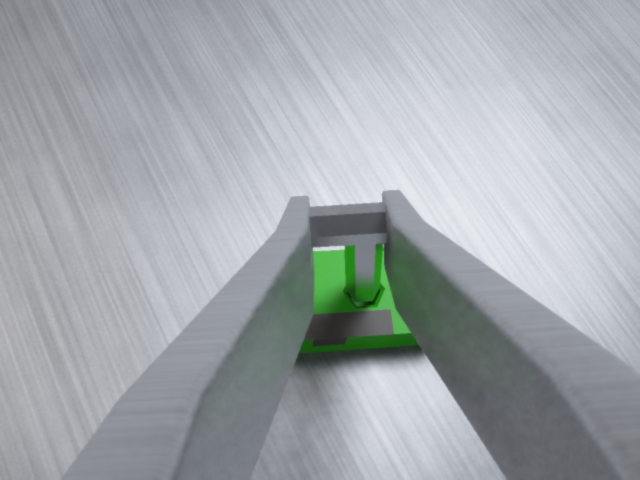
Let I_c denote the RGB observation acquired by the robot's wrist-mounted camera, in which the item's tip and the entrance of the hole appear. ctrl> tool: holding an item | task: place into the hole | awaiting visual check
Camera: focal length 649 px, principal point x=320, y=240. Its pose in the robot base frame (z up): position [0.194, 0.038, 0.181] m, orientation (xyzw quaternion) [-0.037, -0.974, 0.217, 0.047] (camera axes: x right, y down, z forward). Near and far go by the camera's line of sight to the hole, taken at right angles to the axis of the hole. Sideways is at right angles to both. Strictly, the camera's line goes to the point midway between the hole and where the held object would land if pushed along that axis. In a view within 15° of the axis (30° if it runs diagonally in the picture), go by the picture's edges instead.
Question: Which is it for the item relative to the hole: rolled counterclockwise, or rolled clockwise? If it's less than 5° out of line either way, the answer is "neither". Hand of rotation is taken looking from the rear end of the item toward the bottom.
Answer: neither
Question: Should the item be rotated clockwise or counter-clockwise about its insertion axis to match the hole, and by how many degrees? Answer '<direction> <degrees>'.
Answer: counter-clockwise 3
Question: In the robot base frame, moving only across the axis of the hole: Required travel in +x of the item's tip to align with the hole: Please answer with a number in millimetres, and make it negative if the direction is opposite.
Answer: -1
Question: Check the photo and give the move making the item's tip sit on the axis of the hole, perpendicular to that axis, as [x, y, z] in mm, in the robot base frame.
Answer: [-0.8, -0.5, 0.0]
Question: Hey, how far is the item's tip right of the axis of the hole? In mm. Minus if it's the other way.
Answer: 0
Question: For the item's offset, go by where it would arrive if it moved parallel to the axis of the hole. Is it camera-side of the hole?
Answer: Yes.
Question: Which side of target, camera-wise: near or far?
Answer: Near.
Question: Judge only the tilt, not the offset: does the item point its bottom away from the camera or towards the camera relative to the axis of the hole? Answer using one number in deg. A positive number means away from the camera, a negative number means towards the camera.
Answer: -1
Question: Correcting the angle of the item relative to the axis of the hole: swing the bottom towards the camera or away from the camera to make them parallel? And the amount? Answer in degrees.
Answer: Away, 1°
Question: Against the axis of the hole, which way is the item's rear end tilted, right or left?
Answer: Left
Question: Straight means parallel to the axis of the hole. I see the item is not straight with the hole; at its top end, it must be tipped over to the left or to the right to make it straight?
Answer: It must be tipped to the right.
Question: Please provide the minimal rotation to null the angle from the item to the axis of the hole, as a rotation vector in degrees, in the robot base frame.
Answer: [-5, -7, 0]
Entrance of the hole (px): x=364, y=290
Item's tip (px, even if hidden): x=362, y=288
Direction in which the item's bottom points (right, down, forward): [0.05, 0.49, 0.87]
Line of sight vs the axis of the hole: 22°
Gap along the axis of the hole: 3 mm
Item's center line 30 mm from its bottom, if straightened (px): x=380, y=242
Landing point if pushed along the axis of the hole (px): x=361, y=292
